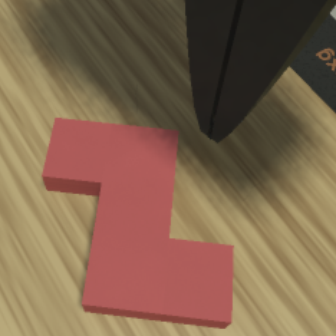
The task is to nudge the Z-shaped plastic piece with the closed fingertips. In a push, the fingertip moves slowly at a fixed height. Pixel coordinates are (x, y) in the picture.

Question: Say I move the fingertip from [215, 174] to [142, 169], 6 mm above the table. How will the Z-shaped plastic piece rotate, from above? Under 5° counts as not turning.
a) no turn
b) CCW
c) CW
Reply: b
